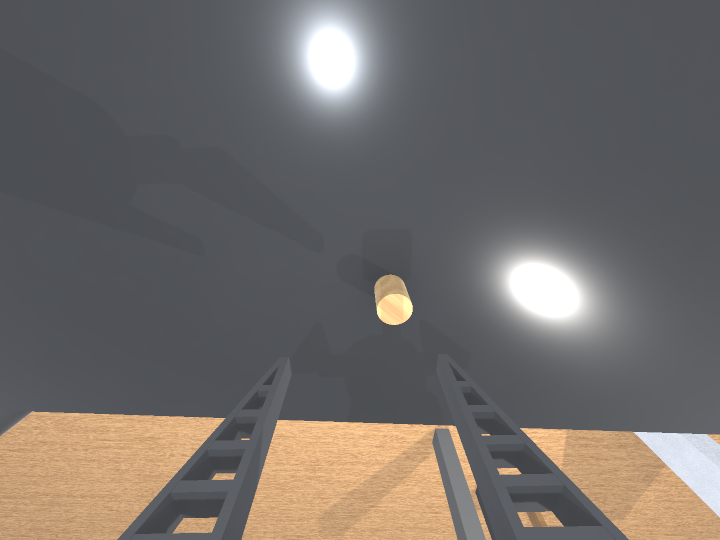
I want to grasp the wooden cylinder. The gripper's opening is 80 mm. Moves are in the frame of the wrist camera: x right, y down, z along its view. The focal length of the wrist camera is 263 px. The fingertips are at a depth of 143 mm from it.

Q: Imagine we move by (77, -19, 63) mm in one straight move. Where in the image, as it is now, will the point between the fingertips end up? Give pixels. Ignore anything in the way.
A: (461, 311)

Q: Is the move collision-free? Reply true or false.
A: false
